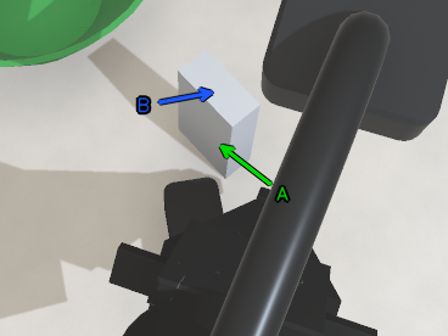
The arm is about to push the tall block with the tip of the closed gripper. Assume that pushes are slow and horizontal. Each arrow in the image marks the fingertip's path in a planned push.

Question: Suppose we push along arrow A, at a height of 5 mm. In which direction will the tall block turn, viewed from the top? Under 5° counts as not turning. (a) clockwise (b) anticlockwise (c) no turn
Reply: c
